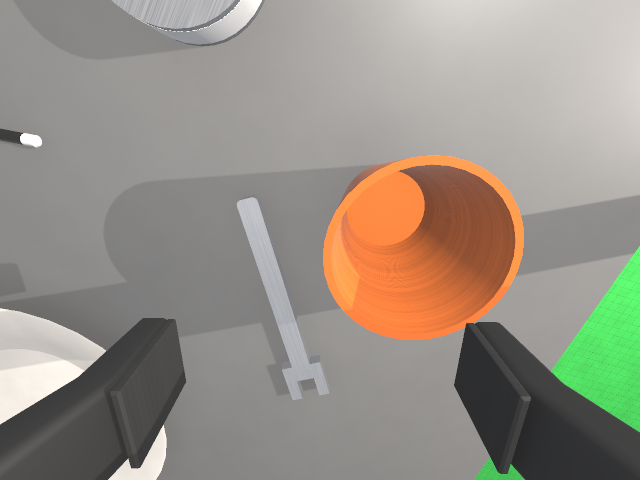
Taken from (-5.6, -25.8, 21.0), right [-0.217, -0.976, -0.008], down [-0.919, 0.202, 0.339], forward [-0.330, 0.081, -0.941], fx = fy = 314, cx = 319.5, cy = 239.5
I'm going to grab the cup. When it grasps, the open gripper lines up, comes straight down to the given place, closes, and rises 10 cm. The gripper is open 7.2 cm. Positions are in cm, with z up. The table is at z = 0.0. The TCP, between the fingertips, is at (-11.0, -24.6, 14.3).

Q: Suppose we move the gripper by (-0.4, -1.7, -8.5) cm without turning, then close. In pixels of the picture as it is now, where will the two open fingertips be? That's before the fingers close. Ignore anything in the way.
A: (285, 239) and (425, 241)

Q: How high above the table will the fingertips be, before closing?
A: 5.8 cm

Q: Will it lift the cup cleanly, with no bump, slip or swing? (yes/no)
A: yes
